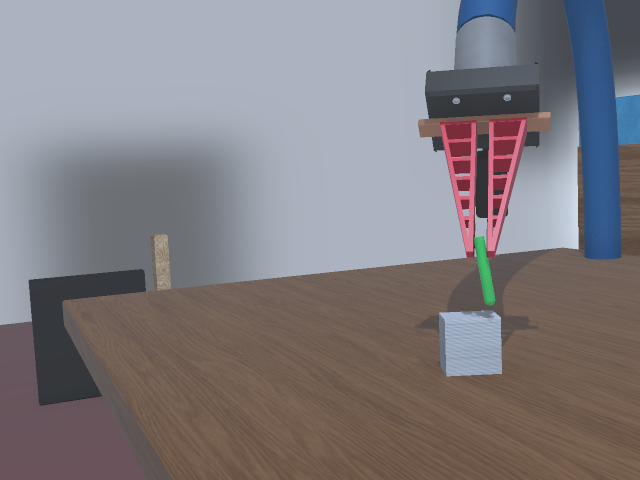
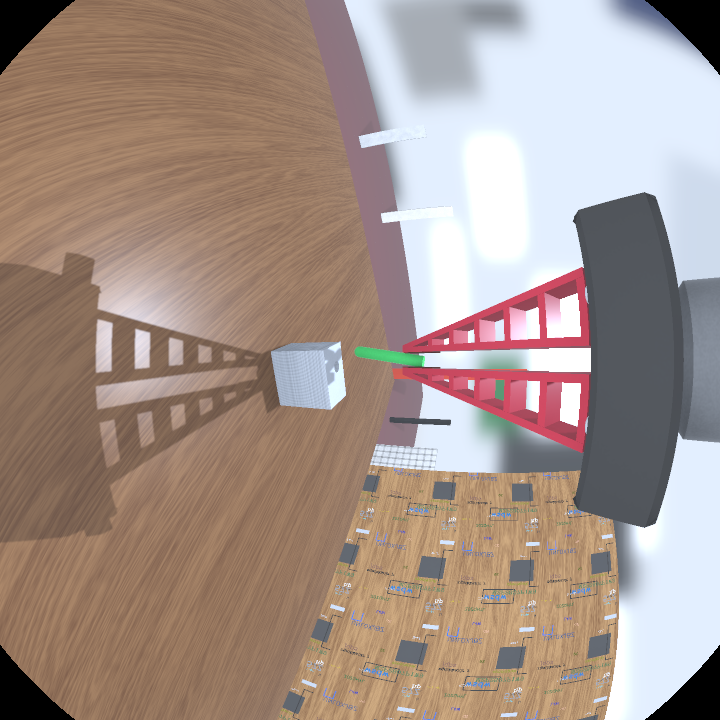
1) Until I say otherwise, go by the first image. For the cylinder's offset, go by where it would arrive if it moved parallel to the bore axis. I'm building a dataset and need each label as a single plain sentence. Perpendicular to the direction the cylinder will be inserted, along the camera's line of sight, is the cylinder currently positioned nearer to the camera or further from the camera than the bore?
It is positioned nearer to the camera.

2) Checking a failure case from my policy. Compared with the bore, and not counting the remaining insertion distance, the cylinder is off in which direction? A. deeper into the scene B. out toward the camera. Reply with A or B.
B

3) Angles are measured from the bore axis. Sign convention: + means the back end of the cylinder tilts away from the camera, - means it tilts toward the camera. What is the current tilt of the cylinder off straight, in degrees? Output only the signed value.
+4

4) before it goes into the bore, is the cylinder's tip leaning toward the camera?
yes

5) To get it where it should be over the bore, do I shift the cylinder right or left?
left

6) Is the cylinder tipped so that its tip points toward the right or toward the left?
Its tip points toward the right.
